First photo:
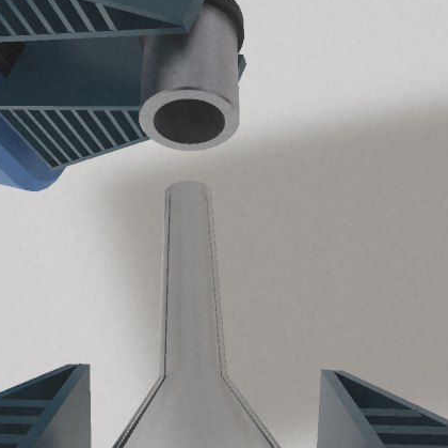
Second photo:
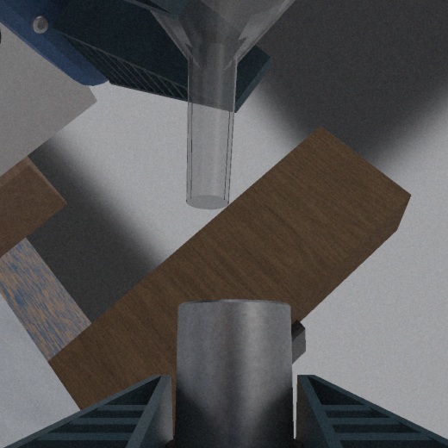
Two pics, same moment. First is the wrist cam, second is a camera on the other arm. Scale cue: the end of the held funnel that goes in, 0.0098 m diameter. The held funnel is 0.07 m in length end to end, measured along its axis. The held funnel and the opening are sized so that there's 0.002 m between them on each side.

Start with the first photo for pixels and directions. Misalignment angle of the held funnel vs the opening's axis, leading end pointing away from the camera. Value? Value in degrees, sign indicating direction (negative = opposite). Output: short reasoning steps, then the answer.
If it were straight, the held funnel would be seen about 59° from end-on
It's seen about 59° from end-on
Its tail end leans 59 - 59 = 0°
So: 0
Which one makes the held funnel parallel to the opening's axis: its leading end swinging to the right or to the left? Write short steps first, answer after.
Leading end at (188, 193)
30 mm back along its center line: (192, 375)
If it were straight, that would be at (184, 375)
The difference has a component of 8.8 px to the right
At about 7.09 px/mm, that's 8.8 / 7.09 = 1.2 mm
Its tail end leans asin(1.2 / 30) = 2° that way, so its leading end points to the left
So: Right
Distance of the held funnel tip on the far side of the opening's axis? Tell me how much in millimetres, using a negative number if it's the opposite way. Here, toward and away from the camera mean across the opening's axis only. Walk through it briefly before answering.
The first photo: leading end at (188, 193), opening at (189, 122)
The second photo: leading end at (207, 202), opening at (234, 305)
Let g be the gap along the axis, d the offset away from the first photo's camera, and s the offset to the right in the first photo
s ≈ 0.1 mm
In the first photo it looks 11.6 mm out along the axis: 0.78 g + 0.62 d = 11.6
In the second photo it looks -4.9 mm across the axis (right is positive): 0.94 d + 0.33 s = -4.9
Solving: g = 19.0 mm, d = -5.2 mm
So: -5.2
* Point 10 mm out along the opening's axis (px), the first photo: (188, 166)
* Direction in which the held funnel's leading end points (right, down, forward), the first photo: [-0.03, -0.87, 0.49]
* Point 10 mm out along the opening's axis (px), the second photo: (234, 248)
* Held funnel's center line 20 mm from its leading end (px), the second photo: (211, 105)
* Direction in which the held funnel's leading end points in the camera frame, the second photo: [-0.02, 0.97, -0.25]
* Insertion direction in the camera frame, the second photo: [0.00, 0.98, -0.21]
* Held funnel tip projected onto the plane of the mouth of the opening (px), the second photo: (206, 306)
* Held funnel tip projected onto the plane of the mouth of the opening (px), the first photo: (189, 104)
